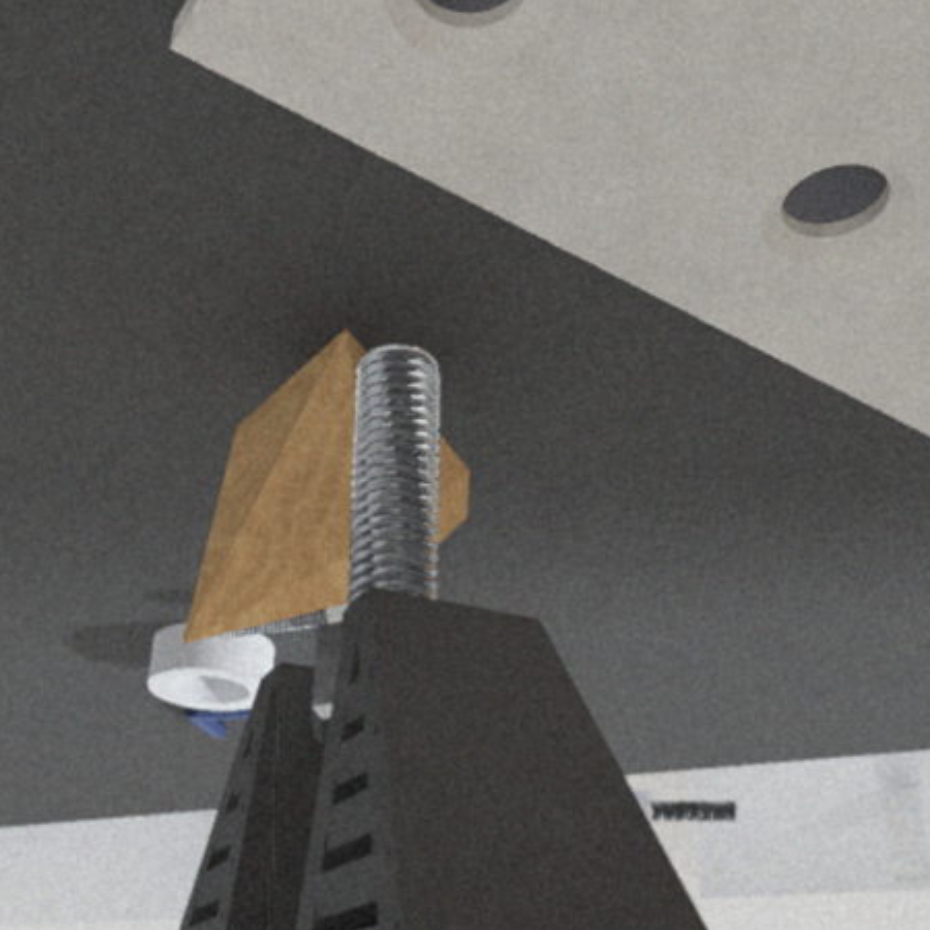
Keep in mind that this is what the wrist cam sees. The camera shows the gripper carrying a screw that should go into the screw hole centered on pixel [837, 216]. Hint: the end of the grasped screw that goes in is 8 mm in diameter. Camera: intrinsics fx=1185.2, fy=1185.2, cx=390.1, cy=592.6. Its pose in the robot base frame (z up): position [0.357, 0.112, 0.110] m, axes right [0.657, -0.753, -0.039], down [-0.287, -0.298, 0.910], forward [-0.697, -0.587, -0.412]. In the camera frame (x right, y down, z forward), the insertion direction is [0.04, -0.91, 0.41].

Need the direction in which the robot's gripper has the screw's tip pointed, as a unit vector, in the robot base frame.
[-0.03, -0.01, -1.00]
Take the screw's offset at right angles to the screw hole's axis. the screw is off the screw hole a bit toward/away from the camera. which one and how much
away, 11 mm
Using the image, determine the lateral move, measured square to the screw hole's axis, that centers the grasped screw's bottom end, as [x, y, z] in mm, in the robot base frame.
[37.1, -15.4, 0.0]
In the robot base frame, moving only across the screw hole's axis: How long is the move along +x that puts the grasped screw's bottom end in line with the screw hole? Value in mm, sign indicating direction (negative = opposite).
37
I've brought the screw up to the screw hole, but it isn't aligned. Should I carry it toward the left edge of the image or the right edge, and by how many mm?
The right edge, 39 mm
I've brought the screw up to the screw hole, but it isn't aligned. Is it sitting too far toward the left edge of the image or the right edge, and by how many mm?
The left edge, 39 mm
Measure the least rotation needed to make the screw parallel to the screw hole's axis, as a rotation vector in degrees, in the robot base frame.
[1, -2, 0]
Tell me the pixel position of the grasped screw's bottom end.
[398, 367]
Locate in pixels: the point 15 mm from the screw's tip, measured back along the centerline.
[394, 502]
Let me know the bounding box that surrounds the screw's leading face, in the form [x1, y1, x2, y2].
[358, 341, 438, 391]
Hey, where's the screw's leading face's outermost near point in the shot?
[391, 342]
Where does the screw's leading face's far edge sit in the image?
[405, 390]
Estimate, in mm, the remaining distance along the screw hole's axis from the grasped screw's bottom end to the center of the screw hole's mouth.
4 mm
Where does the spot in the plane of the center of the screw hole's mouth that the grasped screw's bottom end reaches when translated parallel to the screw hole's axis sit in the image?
[399, 334]
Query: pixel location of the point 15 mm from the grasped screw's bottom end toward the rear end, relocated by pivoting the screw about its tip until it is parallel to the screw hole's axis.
[392, 505]
